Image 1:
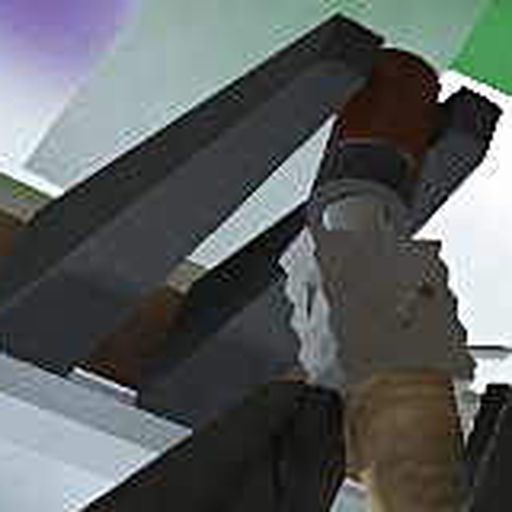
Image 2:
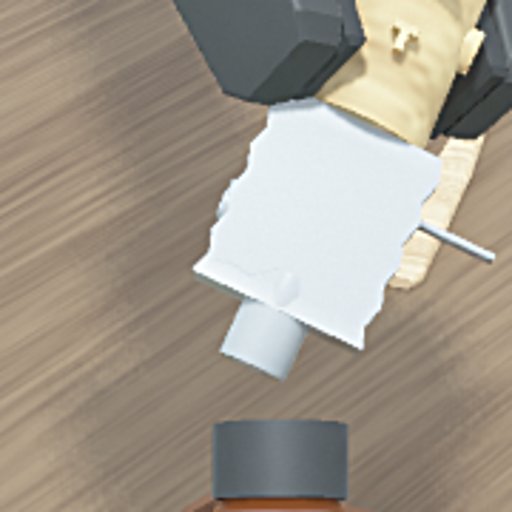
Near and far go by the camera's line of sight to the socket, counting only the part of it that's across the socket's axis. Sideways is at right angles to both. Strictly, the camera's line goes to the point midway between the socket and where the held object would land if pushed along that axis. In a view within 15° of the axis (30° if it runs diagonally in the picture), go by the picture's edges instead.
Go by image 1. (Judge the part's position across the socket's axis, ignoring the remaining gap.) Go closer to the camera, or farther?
Farther.
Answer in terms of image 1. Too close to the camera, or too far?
Too close.
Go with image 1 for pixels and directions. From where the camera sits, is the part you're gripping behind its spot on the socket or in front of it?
In front
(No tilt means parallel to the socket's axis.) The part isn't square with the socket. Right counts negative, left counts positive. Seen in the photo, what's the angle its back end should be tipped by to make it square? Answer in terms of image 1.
23°
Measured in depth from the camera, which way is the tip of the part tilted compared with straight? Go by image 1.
Toward the camera
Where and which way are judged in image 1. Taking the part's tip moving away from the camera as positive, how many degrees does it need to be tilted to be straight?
9°
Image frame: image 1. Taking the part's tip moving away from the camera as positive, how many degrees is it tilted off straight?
-9°
